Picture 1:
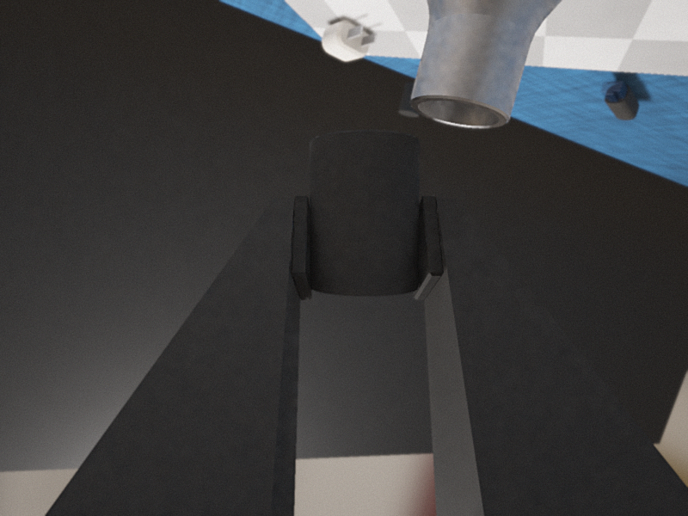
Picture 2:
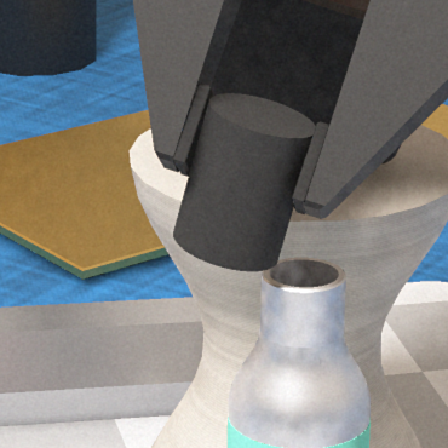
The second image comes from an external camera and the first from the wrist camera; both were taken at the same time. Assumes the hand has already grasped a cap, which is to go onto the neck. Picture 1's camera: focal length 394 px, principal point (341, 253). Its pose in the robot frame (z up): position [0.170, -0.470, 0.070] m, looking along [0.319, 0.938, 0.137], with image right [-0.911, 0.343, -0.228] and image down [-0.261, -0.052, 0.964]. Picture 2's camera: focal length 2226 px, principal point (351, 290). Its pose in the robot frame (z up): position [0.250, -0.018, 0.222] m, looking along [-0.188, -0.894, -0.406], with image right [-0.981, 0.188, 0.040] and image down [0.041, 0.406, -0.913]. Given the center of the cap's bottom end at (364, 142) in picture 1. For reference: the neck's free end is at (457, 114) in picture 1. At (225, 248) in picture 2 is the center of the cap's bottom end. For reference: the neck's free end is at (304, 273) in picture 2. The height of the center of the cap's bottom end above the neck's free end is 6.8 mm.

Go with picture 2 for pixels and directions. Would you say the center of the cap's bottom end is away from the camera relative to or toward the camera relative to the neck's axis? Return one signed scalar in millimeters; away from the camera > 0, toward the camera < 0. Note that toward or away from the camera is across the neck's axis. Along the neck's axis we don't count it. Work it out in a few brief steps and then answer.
Picture 2: leading end at (225, 248), neck at (304, 273)
Picture 1: leading end at (364, 142), neck at (457, 114)
Let g be the gap along the axis, d the offset away from picture 2's camera, and s the offset to the right in picture 2
s ≈ -15.0 mm
In picture 2 it looks 4.3 mm out along the axis: 0.92 g + 0.4 d + 0.01 s = 4.3
In picture 1 it looks 7.7 mm out along the axis: 0.97 g - 0.25 d + 0.01 s = 7.7
Solving: g = 6.9 mm, d = -4.7 mm
Final answer: -4.7
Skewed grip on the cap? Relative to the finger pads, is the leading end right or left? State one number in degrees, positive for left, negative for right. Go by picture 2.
0
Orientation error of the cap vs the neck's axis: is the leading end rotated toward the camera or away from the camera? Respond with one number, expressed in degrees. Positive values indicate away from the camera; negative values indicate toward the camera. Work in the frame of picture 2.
-1
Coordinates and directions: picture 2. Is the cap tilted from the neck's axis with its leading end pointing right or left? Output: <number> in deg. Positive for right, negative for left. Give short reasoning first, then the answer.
Leading end at (225, 248)
20 mm back along its center line: (252, 150)
If it were straight, that would be at (227, 147)
The difference has a component of 25.8 px right
At about 5.45 px/mm, that's 25.8 / 5.45 = 4.7 mm
Its back end leans asin(4.7 / 20) = 14° that way, so its leading end points left
Final answer: -14
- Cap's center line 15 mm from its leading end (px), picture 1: (363, 223)
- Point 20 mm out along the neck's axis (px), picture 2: (307, 175)
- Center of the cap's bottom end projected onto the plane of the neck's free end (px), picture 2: (224, 281)
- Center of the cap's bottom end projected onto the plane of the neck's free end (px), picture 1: (373, 105)
